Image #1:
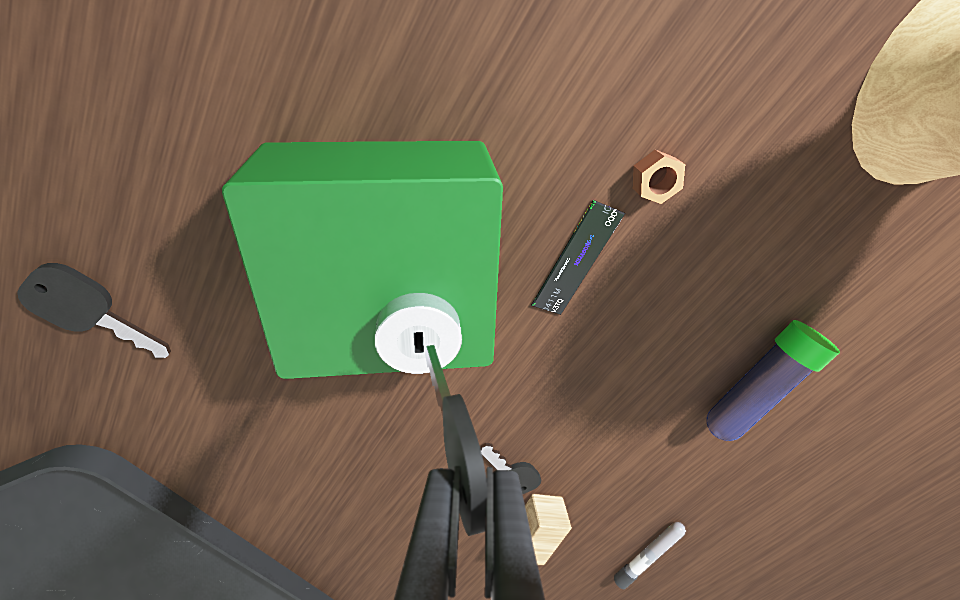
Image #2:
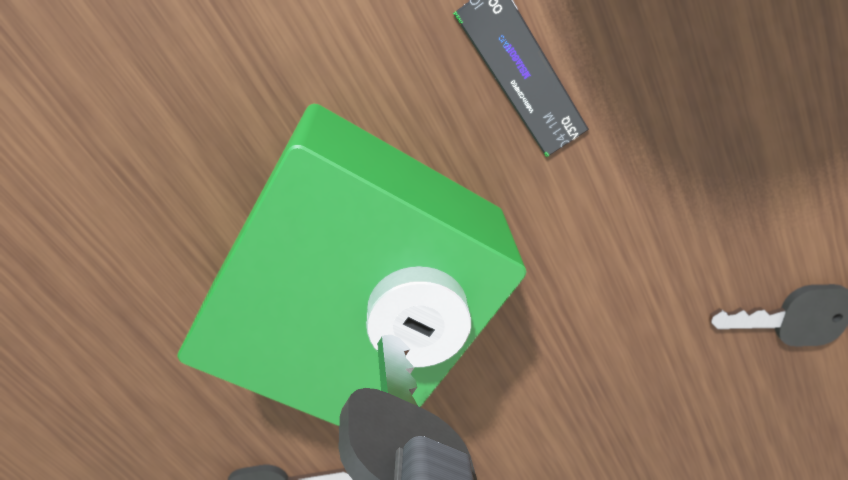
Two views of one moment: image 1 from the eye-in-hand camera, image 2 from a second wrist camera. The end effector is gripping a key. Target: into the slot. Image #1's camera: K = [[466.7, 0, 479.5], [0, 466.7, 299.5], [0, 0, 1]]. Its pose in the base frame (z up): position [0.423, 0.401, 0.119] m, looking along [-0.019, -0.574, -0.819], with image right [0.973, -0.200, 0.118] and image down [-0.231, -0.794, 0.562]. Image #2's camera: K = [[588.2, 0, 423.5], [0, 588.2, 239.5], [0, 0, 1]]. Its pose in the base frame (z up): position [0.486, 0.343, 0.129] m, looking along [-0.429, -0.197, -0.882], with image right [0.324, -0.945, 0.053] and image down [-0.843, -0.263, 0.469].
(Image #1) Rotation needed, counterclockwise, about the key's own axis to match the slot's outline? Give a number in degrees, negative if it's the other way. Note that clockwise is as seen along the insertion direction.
0
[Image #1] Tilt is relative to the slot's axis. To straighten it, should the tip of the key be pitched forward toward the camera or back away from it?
The tip should be pitched forward toward the camera.
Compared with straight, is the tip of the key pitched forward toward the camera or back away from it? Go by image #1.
The tip is pitched back away from the camera.
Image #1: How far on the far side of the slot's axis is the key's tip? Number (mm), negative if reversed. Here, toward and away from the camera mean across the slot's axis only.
-10.1
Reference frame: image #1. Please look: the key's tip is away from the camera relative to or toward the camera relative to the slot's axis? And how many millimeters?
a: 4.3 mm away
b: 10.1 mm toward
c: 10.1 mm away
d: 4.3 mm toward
b
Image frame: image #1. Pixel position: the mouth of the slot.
[418, 342]
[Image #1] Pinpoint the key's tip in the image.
[428, 349]
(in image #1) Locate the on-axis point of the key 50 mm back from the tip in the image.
[474, 501]
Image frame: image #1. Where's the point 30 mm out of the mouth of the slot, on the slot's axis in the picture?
[420, 412]
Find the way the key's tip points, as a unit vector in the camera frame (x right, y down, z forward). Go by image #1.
[-0.28, -0.53, 0.80]
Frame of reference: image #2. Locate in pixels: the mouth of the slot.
[418, 327]
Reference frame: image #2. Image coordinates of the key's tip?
[393, 340]
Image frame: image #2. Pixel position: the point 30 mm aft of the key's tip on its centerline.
[404, 416]
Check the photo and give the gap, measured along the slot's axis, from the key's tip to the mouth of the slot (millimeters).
15.7 mm
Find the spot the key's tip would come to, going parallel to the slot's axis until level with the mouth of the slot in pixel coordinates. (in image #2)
[393, 303]
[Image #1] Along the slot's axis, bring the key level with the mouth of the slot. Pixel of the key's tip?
[427, 317]
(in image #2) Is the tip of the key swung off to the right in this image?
No.
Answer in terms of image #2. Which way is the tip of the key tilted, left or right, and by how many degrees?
Left, 4 degrees
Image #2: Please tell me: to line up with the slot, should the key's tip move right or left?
Right
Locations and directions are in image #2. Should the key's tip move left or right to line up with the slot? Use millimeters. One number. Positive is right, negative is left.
+6.6
